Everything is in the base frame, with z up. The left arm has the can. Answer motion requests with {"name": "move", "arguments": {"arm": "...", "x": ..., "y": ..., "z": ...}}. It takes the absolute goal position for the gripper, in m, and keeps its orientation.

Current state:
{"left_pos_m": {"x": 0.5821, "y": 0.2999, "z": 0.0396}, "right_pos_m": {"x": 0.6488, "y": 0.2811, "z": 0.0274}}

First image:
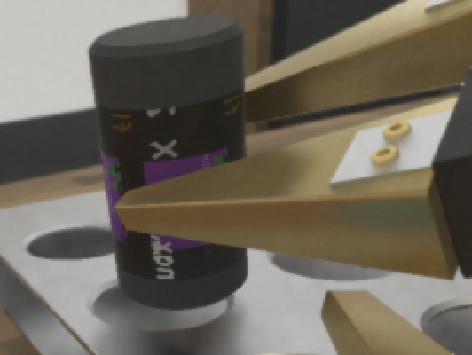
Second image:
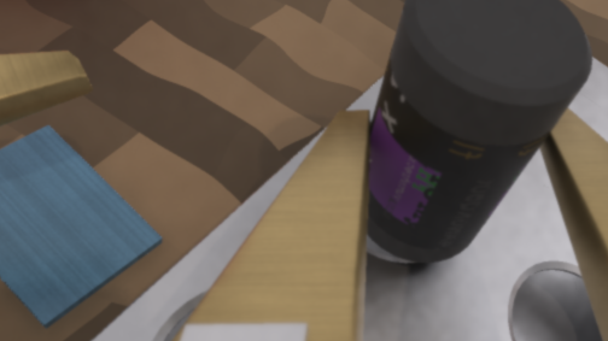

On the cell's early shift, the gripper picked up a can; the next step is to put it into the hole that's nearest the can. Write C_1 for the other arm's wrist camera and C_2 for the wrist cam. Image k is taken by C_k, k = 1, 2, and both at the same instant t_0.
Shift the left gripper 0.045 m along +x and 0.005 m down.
{"name": "move", "arguments": {"arm": "left", "x": 0.6271, "y": 0.2999, "z": 0.0346}}
